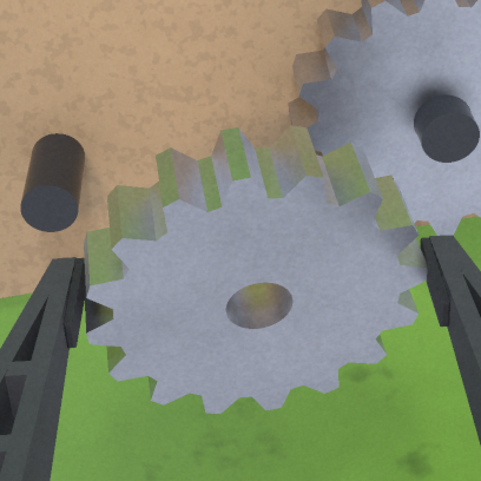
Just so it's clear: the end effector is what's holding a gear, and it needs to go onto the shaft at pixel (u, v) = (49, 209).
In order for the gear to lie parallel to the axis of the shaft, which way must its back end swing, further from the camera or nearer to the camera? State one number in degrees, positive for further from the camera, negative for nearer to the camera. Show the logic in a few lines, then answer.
Leading end at (247, 253)
10 mm back along its center line: (257, 298)
If it were straight, that would be at (251, 292)
The difference has a component of 5.9 px further from the camera
At about 4.83 px/mm, that's 5.9 / 4.83 = 1.2 mm
Its back end leans asin(1.2 / 10) = 7° that way, so its leading end points nearer to the camera
Final answer: -7

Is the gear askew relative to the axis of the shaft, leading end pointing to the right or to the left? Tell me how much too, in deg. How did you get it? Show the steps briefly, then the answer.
Leading end at (247, 253)
10 mm back along its center line: (257, 298)
If it were straight, that would be at (251, 292)
The difference has a component of 6.7 px to the right
At about 6.19 px/mm, that's 6.7 / 6.19 = 1.1 mm
Its back end leans asin(1.1 / 10) = 6° that way, so its leading end points to the left
Final answer: left, 6°

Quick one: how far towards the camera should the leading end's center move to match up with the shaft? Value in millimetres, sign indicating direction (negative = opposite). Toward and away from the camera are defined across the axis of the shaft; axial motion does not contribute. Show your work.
Leading end at (247, 253), shaft at (49, 209)
Gap along the axis ≈ 18.8 mm
Pushed straight on, it lands at (240, 189)
Its miss has a component of 25.0 px nearer to the camera
Scale that way ≈ 4.42 px/mm
Offset = 25.0 / 4.42 = 5.7 mm
Final answer: -5.7

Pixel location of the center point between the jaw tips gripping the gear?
(252, 258)

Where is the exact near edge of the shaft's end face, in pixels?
(48, 185)

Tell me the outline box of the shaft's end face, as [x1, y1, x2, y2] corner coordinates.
[20, 185, 78, 232]

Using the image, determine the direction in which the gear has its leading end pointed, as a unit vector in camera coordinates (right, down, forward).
[-0.14, -0.59, 0.79]

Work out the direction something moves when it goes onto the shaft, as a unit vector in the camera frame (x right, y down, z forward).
[-0.04, -0.49, 0.87]

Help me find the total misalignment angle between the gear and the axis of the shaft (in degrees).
9°
